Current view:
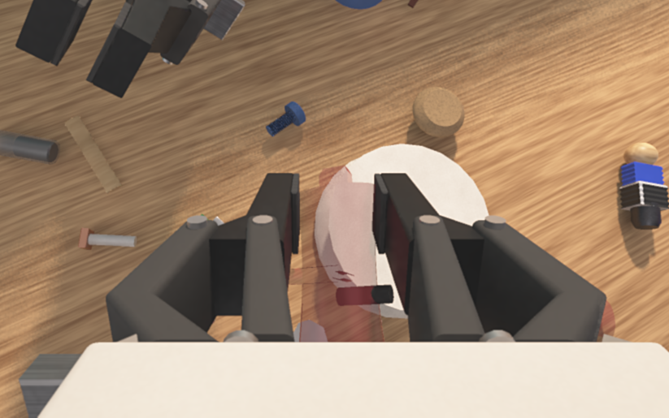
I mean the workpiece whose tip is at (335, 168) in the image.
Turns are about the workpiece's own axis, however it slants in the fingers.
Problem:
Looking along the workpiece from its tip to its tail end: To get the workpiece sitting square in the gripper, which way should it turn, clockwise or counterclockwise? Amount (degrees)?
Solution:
counterclockwise, 25°

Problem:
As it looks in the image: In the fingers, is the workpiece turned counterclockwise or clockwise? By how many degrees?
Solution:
counterclockwise, 25°

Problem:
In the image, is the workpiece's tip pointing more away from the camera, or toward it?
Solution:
away
